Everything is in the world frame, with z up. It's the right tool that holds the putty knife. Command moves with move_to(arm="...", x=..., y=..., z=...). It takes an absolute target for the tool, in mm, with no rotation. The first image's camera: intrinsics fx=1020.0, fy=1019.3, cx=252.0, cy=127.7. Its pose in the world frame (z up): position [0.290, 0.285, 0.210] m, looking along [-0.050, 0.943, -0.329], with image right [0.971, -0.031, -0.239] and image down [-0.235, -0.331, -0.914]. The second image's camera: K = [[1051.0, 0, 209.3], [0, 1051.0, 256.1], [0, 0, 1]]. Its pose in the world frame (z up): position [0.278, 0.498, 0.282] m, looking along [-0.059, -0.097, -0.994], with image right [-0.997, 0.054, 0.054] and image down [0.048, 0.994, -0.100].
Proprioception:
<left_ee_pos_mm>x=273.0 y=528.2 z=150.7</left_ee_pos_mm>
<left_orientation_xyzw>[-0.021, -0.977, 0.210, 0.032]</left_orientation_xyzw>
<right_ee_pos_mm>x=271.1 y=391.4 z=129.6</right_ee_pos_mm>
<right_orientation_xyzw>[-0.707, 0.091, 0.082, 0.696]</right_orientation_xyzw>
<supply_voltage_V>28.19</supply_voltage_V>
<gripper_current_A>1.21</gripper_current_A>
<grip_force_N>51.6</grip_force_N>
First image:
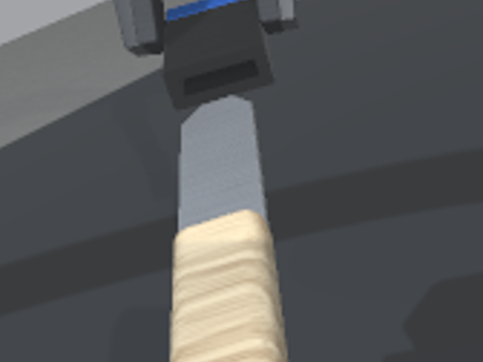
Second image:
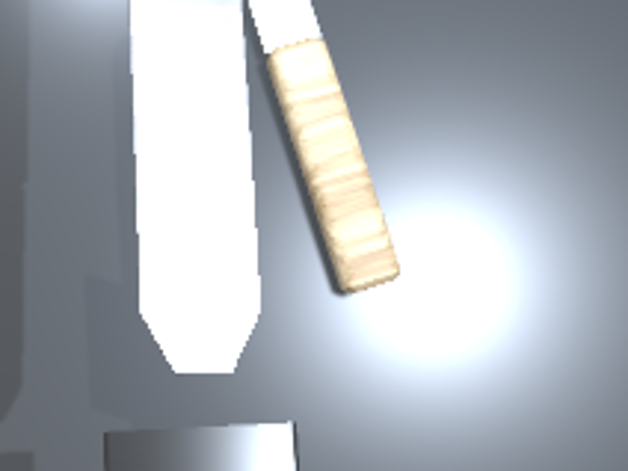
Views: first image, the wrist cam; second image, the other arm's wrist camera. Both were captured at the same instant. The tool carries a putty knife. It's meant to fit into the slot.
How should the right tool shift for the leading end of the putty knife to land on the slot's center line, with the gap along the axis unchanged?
move_to(arm="right", x=272.3, y=391.1, z=132.2)

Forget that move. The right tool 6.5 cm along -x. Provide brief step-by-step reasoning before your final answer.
Now at x=271.1 y=391.4 z=129.6
Move by x=-65.0 y=0.0 z=0.0
x: 271.1 - 65.0 = 206.1
y: 391.4 + 0.0 = 391.4
z: 129.6 + 0.0 = 129.6
Final answer: move_to(arm="right", x=206.1, y=391.4, z=129.6)
